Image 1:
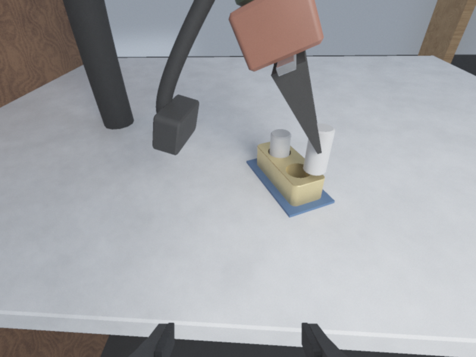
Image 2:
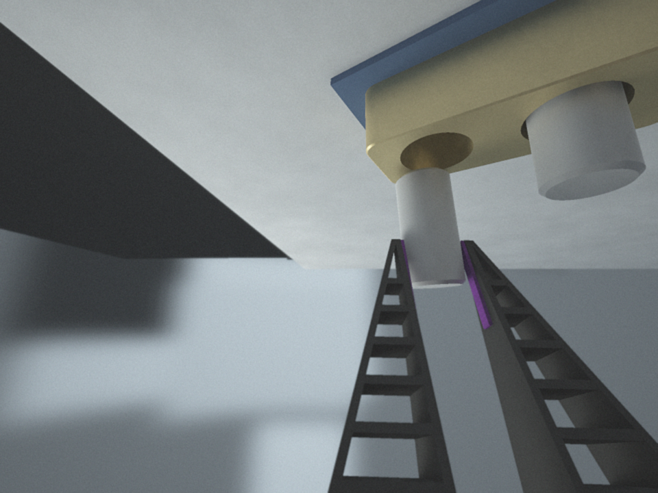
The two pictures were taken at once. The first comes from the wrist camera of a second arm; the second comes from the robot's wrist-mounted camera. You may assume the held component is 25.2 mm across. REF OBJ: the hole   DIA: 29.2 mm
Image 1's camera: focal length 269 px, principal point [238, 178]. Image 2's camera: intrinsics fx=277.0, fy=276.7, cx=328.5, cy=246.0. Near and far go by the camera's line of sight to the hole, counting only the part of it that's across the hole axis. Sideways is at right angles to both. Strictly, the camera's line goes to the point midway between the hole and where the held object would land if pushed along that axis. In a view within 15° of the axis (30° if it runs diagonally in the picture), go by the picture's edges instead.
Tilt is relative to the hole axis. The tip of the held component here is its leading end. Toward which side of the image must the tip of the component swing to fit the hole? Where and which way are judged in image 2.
Right
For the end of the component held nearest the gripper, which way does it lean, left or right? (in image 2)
right
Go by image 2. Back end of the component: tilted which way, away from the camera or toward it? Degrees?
Away from the camera, 2°
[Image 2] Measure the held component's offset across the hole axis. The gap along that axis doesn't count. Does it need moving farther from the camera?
No.
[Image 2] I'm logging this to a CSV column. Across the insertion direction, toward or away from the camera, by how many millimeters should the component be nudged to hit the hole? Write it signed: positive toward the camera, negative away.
16
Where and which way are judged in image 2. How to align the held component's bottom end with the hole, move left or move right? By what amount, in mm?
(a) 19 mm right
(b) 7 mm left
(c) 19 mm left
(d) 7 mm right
d
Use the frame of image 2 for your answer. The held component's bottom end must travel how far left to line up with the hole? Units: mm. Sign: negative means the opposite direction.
-7
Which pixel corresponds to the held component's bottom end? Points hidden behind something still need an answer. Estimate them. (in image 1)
[314, 170]
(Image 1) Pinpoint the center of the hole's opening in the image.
[298, 170]
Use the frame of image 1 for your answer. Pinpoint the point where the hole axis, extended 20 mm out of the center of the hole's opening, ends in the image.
[300, 155]
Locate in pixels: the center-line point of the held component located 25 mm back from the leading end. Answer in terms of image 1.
[318, 150]
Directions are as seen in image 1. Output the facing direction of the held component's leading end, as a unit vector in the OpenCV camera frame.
[-0.01, 0.83, 0.56]
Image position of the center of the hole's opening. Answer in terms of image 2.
[435, 154]
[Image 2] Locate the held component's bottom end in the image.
[421, 178]
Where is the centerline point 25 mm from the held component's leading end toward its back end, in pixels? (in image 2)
[427, 227]
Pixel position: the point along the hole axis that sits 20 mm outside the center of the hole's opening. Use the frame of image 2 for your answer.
[438, 197]
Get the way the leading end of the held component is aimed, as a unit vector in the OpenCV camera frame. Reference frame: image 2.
[-0.04, -0.97, 0.23]
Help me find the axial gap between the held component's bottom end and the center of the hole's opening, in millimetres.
2 mm
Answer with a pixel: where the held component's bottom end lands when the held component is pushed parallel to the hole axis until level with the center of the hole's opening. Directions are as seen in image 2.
[421, 174]
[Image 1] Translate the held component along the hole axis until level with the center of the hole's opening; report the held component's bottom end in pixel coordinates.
[313, 172]
